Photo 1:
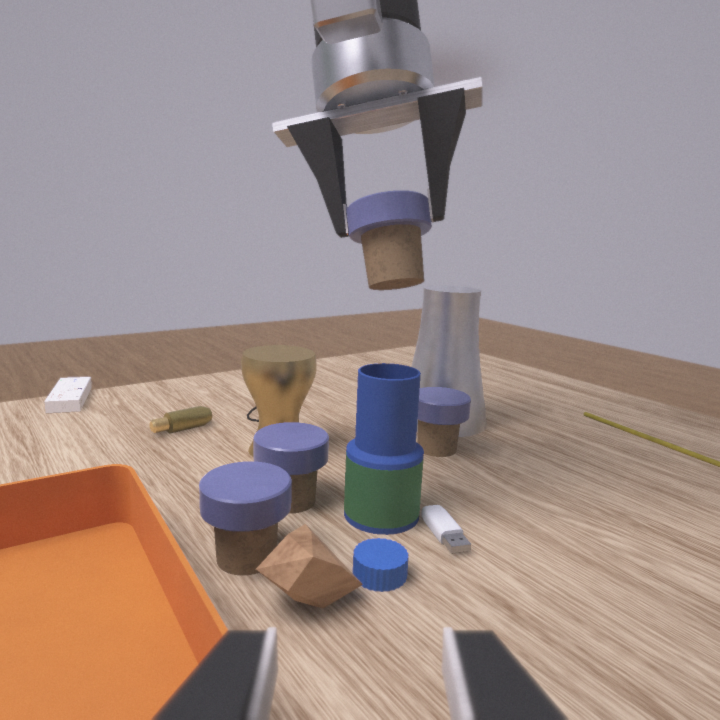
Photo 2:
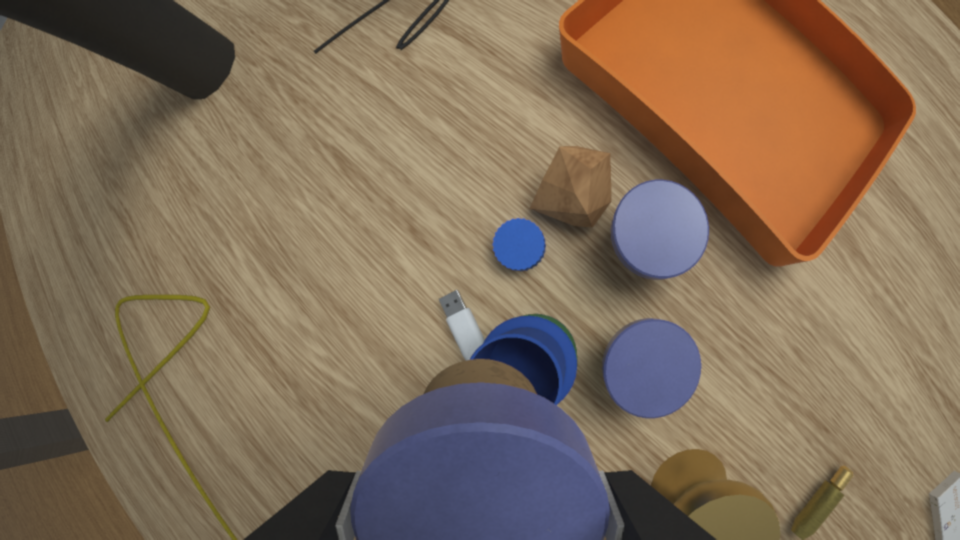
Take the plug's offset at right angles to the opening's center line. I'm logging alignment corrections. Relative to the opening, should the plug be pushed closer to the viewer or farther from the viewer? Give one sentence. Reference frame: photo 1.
It should be pushed farther from the viewer.

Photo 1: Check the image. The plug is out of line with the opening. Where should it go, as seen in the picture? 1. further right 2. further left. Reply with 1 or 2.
2

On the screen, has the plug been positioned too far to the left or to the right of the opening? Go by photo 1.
It has been positioned too far to the right.

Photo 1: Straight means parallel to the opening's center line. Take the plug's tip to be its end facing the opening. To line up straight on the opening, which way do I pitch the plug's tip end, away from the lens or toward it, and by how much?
Away from the lens, 17°

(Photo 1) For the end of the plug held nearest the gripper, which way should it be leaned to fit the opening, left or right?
right
